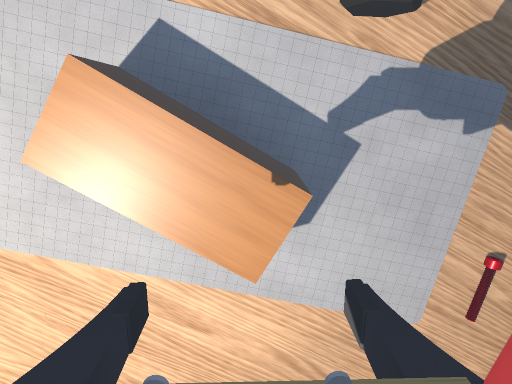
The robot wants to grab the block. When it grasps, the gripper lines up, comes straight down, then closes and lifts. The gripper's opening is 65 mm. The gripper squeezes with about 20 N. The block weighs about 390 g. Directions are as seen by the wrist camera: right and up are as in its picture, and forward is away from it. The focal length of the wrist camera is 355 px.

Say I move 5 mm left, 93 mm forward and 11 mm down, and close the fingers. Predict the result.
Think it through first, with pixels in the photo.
Open fingertips: (187, 271) and (297, 269)
Their height above the table: 69 mm
Way in: clear.
The fingers overlap it by 3 mm from their tips.
They meet a corner or a slope.
That's too steep for friction to hold.
Answer: It slips out as the fingers close.

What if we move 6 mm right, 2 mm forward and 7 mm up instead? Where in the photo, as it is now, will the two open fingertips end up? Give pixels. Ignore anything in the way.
(167, 275) and (361, 272)

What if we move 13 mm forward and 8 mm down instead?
(159, 310) and (335, 307)

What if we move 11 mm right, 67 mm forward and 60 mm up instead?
(207, 143) and (332, 142)
